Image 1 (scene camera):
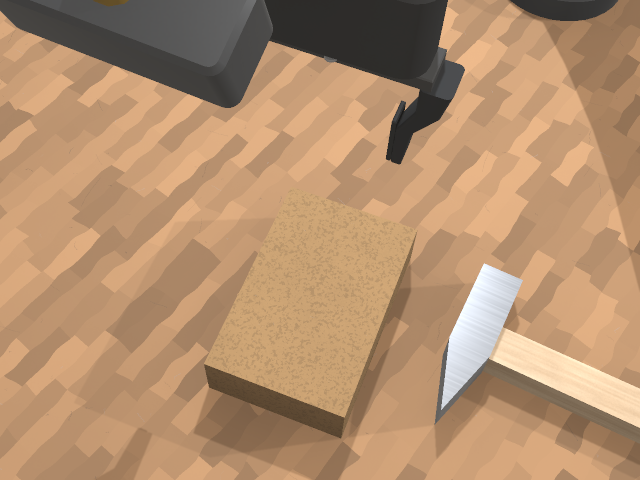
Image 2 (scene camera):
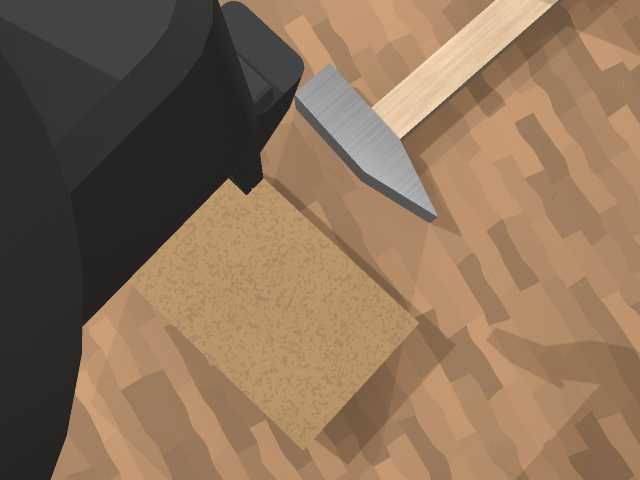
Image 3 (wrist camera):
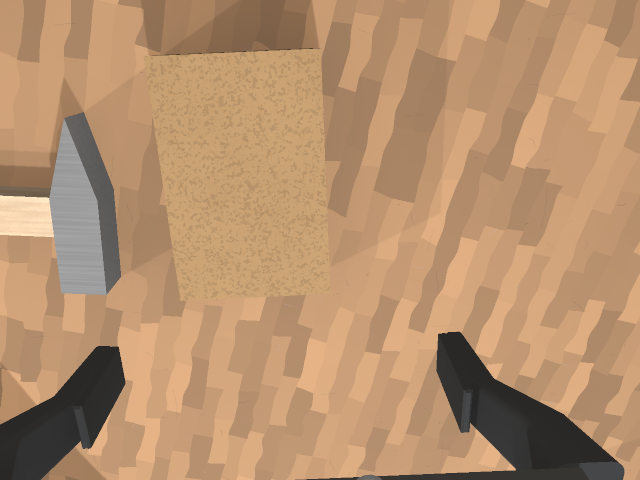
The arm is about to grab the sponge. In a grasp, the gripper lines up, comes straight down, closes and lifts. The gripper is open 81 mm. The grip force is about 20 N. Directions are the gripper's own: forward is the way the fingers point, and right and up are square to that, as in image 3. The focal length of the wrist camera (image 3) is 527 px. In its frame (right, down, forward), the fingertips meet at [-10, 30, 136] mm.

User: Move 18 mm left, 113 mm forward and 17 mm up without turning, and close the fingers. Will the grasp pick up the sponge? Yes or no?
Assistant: Yes

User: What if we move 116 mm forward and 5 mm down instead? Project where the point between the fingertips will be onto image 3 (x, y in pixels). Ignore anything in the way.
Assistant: [292, 228]

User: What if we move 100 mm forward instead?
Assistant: [291, 229]

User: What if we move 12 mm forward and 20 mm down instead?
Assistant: [286, 393]

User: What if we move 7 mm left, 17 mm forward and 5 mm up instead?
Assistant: [257, 311]

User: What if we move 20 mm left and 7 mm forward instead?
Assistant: [206, 346]

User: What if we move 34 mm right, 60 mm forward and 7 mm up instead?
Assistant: [380, 244]

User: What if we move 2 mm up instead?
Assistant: [279, 352]

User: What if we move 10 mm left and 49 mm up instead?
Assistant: [224, 174]
